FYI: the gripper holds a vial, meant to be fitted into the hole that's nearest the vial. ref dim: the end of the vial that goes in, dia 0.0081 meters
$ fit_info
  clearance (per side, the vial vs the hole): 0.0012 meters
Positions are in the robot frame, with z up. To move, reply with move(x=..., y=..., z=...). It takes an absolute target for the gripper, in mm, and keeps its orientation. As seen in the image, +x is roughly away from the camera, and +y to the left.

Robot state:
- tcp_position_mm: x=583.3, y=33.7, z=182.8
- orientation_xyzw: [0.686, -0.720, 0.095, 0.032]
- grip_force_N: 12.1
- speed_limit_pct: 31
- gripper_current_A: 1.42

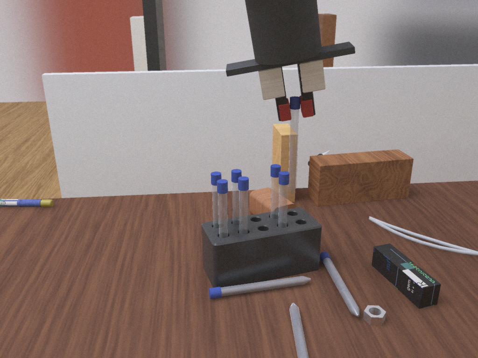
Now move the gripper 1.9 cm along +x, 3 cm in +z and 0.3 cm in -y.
move(x=602.3, y=30.7, z=212.8)
